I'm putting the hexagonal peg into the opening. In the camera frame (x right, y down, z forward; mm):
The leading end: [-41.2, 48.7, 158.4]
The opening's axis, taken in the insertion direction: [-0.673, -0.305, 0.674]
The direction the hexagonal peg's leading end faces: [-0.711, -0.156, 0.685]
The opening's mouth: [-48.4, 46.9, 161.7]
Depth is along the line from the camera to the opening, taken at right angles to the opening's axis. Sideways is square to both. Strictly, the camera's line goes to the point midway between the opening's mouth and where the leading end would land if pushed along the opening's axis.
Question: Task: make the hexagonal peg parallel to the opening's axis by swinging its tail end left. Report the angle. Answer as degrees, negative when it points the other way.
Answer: +6.7
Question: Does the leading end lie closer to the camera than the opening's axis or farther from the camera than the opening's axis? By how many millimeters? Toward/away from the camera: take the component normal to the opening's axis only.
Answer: 1.5 mm farther
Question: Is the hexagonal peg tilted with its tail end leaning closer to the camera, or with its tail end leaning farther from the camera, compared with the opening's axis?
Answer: closer
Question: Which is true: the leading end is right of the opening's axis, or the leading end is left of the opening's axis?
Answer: right
